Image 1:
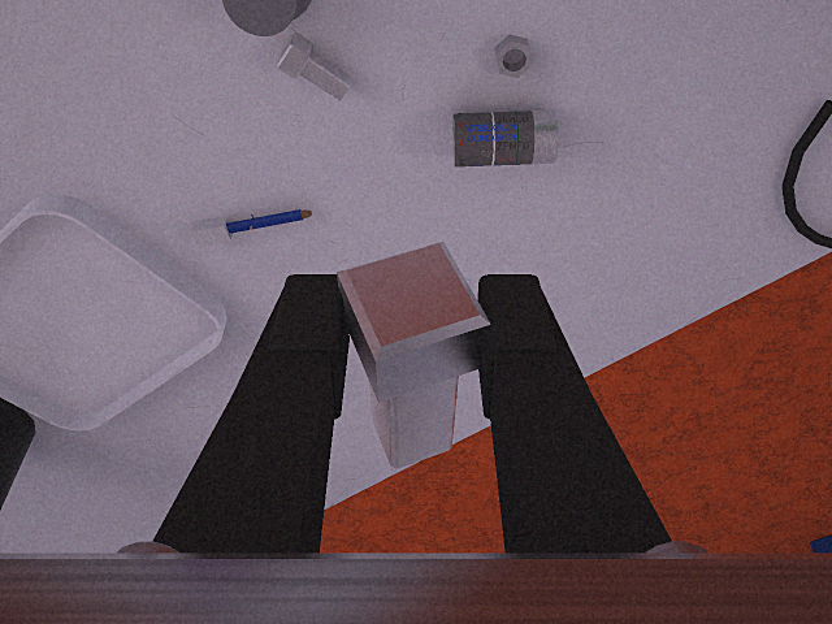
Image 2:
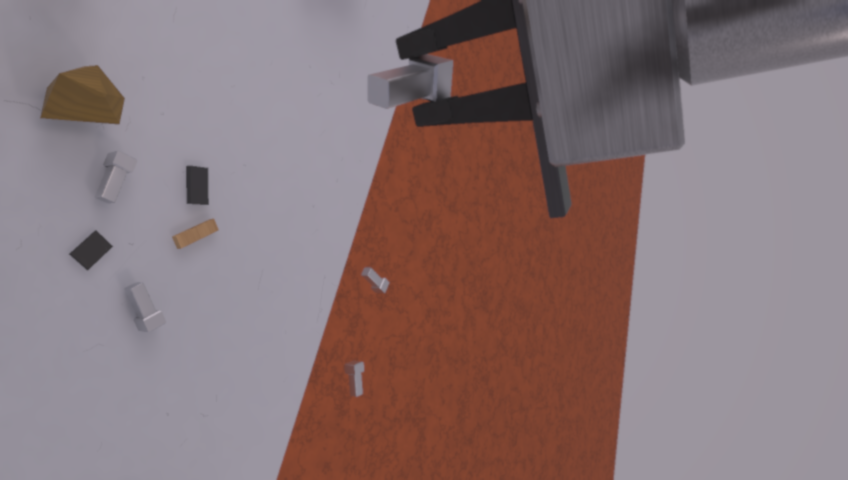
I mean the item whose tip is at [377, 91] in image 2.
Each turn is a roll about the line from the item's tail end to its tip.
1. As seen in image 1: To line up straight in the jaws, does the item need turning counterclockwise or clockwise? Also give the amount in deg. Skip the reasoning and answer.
clockwise, 21 deg

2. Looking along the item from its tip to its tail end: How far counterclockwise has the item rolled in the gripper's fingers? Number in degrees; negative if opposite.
-21

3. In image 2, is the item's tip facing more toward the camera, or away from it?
toward
